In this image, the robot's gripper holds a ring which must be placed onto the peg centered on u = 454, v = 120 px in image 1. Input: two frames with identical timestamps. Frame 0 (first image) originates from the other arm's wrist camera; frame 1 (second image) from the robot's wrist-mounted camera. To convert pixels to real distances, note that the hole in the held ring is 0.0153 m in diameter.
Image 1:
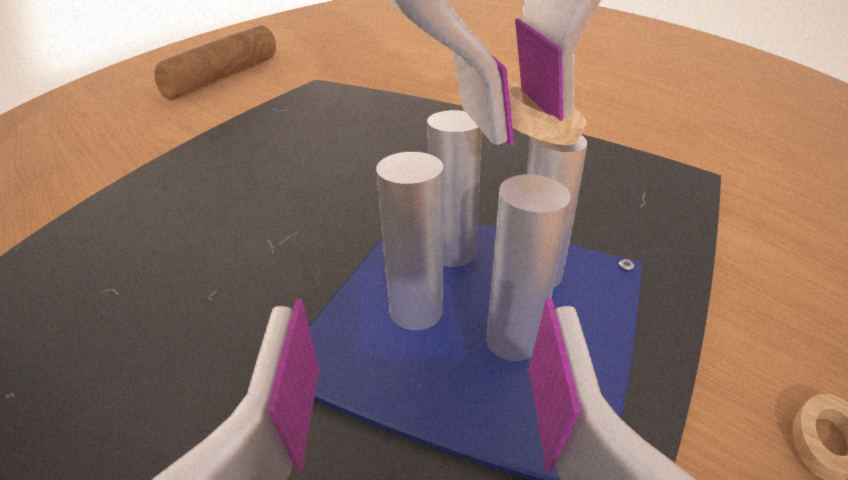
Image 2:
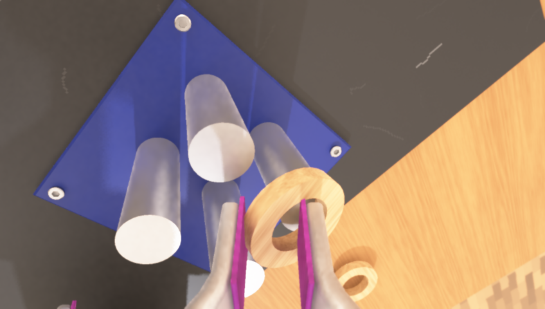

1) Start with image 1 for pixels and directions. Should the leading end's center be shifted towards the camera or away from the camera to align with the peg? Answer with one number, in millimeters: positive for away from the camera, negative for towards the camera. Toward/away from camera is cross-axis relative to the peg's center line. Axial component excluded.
7.1
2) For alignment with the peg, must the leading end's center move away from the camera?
Yes
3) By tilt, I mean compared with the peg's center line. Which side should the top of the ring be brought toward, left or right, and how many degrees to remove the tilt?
Left, 18°
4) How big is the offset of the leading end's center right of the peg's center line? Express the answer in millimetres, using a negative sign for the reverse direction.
19.6
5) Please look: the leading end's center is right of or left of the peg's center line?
Right
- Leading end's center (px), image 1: (531, 117)
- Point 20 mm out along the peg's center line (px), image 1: (455, 48)
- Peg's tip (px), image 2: (222, 153)
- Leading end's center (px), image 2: (289, 212)
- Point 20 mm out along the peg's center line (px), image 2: (236, 205)
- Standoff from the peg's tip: 4.9 mm
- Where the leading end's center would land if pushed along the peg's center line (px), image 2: (283, 200)
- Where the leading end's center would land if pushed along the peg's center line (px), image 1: (529, 135)
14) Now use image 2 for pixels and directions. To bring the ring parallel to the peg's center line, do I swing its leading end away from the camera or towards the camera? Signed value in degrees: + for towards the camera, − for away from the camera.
-12
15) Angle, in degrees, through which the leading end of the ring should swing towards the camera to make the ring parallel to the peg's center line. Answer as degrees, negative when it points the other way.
-12
